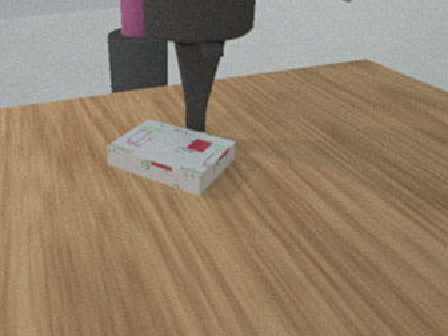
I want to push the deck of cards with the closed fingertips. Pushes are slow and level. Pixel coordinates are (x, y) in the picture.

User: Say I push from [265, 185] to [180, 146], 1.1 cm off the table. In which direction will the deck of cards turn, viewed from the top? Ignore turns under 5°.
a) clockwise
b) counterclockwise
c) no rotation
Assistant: b
